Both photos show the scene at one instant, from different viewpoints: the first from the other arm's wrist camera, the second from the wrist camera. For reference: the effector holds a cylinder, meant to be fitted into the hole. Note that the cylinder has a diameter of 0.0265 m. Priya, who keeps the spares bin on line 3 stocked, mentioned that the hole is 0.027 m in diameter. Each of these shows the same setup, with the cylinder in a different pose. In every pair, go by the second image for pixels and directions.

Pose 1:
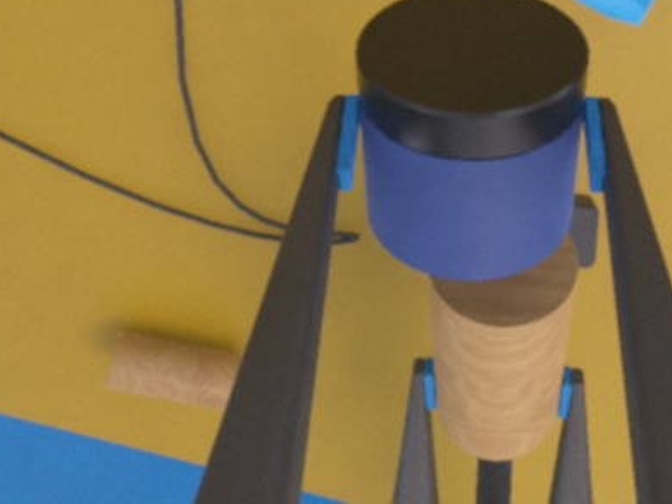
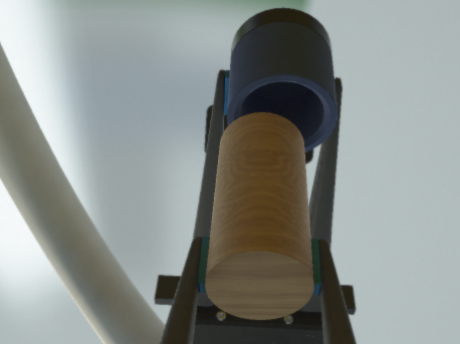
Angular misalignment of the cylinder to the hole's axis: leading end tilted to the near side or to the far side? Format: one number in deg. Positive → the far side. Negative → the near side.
10

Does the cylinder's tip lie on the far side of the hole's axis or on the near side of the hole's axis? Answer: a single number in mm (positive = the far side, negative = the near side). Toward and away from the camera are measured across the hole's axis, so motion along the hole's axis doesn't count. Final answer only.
2.8

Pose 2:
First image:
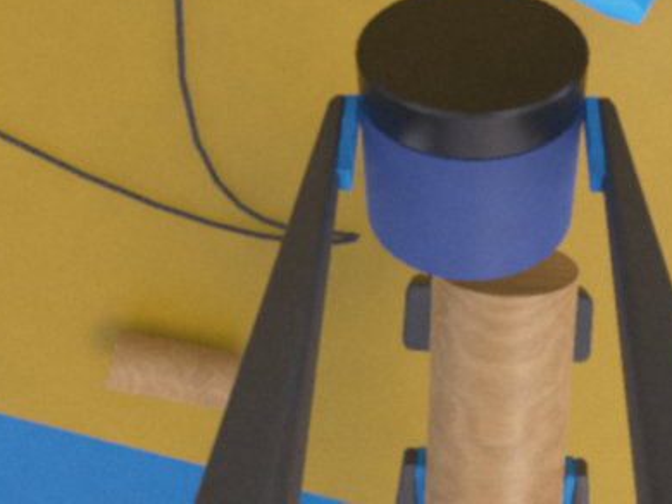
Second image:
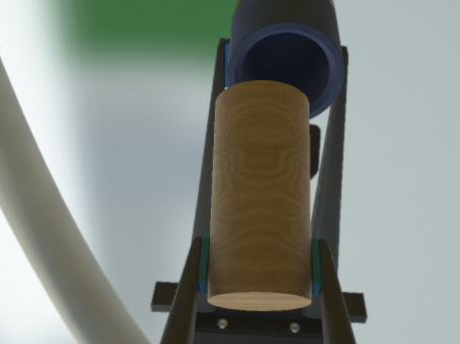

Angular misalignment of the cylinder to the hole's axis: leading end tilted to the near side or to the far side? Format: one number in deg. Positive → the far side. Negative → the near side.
-24

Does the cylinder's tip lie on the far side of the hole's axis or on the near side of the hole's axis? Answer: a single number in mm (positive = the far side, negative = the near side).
-0.2

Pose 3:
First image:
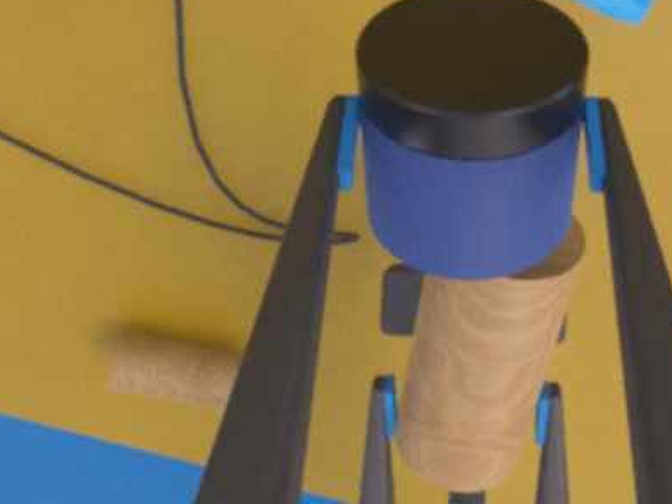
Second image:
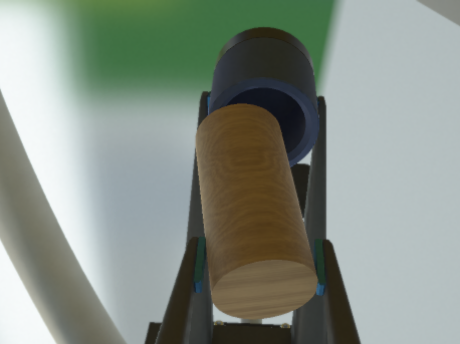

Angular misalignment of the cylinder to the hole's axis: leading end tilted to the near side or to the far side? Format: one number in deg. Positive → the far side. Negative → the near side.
-6

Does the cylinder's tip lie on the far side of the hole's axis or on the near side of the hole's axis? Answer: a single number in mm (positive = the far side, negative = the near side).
0.5

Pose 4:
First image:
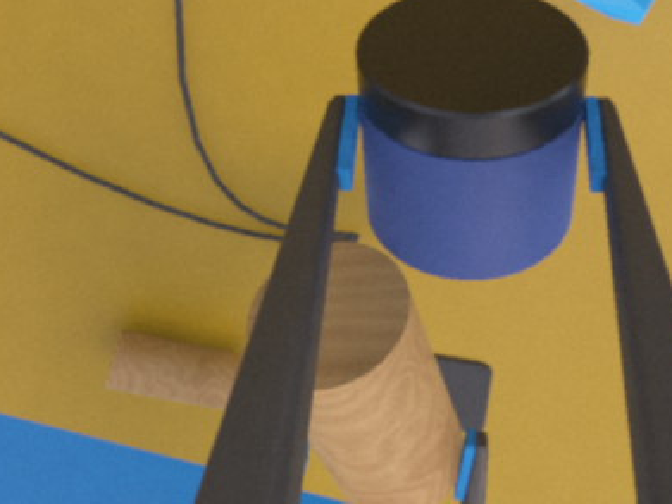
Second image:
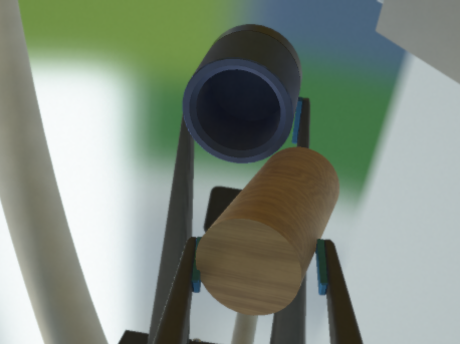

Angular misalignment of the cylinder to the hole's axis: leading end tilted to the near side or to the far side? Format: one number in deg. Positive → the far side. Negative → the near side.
8

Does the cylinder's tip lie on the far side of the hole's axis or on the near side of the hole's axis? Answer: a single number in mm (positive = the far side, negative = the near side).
16.8
